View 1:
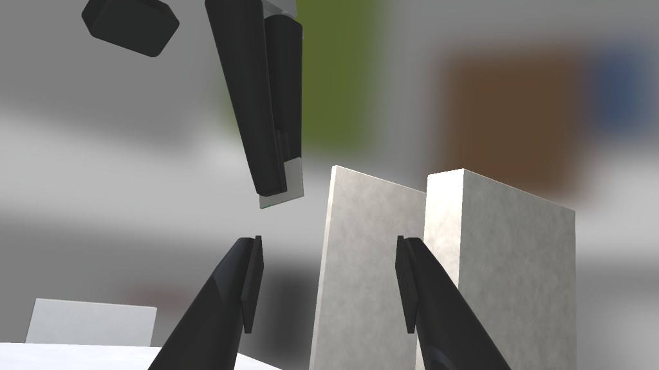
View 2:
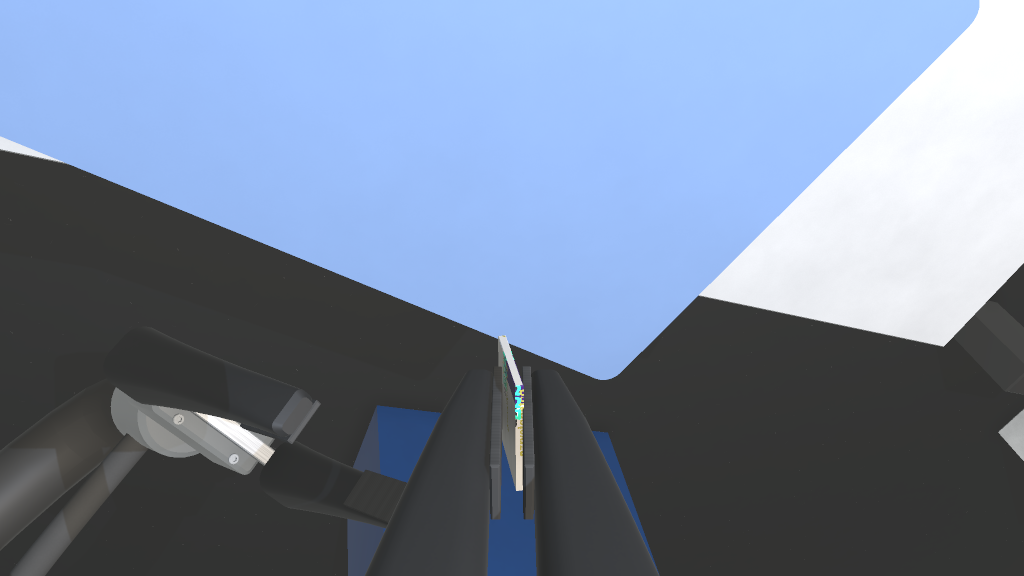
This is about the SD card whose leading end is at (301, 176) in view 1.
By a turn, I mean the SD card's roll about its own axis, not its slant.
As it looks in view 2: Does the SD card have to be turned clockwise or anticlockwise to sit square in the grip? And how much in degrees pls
clockwise, 11 degrees
